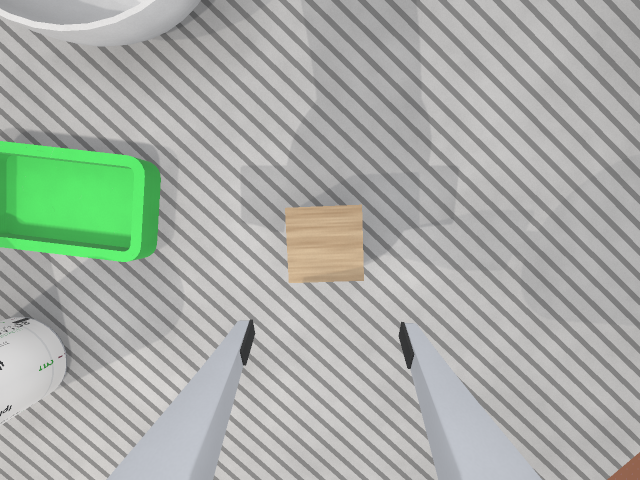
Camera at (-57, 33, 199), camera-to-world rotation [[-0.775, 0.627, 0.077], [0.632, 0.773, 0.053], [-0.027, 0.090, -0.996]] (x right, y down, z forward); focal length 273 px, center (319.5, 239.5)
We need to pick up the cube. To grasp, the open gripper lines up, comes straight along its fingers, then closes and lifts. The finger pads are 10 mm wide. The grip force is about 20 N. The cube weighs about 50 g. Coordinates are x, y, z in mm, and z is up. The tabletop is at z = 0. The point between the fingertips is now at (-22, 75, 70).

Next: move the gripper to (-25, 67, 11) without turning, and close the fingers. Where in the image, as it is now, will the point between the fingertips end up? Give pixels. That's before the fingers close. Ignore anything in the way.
(322, 280)

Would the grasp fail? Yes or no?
Yes
